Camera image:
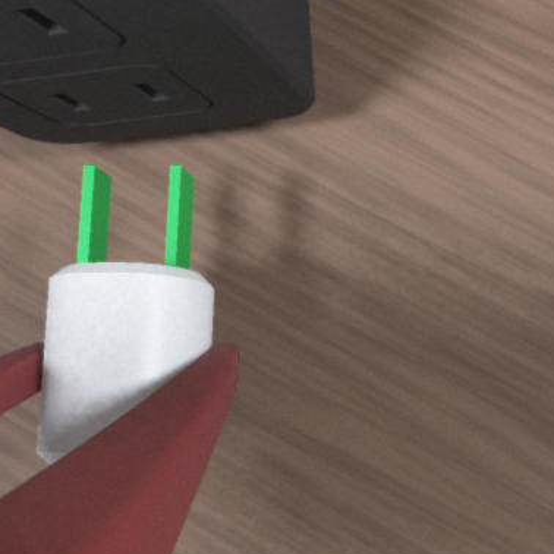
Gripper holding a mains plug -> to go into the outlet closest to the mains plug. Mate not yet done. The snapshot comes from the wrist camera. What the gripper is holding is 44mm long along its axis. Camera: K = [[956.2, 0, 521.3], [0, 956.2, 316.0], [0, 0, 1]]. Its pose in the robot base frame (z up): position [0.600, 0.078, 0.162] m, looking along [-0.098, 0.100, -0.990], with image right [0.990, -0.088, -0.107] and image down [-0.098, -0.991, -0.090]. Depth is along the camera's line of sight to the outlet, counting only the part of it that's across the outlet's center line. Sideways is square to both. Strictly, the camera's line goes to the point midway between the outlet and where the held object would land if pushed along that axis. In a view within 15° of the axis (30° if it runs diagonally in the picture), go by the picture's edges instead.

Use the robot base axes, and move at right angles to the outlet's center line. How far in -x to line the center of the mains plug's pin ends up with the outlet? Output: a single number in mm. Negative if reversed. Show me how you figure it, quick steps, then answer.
Move right ≈ -4.0 mm, along [0.88, 0.00, -0.47]
Move away from the camera ≈ 0.8 mm, along [-0.47, 0.00, -0.88]
x: -4.0 × 0.88 + 0.8 × -0.47 = -3.9 mm
Final answer: 3.9

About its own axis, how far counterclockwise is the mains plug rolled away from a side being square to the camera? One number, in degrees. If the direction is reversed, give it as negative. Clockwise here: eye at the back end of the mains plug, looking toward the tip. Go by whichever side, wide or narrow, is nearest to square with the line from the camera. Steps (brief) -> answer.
Across its tip, its midline runs from (93, 169) to (188, 169)
Square to the camera, that would run from (89, 163) to (190, 174)
So it's rolled about 22° counterclockwise
Final answer: 22

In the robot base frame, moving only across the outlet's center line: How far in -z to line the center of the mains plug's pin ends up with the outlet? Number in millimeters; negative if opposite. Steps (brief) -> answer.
Move right ≈ -4.0 mm, along [0.88, 0.00, -0.47]
Move away from the camera ≈ 0.8 mm, along [-0.47, 0.00, -0.88]
z: -4.0 × -0.47 + 0.8 × -0.88 = 1.2 mm
Final answer: -1.2

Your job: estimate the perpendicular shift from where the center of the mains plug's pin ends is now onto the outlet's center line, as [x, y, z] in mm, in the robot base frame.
[-3.9, 0.0, 1.1]

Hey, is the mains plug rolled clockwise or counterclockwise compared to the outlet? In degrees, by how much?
clockwise, 7°

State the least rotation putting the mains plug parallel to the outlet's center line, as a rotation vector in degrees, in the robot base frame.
[3, 0, 5]

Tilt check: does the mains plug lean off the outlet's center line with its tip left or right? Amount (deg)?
right, 6°

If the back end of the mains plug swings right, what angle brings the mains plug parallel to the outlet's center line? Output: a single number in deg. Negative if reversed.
6

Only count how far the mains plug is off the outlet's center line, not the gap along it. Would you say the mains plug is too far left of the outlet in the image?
No

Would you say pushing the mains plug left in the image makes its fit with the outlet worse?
No

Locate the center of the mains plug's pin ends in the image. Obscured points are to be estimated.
(140, 169)

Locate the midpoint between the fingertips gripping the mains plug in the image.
(141, 359)

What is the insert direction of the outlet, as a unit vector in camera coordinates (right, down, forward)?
[-0.09, -0.99, 0.10]

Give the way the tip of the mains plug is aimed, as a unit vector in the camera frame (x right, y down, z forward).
[0.00, -0.99, 0.15]

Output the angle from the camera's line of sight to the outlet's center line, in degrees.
71°

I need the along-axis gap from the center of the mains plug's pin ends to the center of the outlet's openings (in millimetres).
11.3 mm

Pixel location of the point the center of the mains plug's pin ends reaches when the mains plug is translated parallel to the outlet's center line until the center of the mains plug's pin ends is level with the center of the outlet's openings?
(137, 96)

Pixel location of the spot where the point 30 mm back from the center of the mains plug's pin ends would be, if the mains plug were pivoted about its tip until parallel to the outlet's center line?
(150, 367)
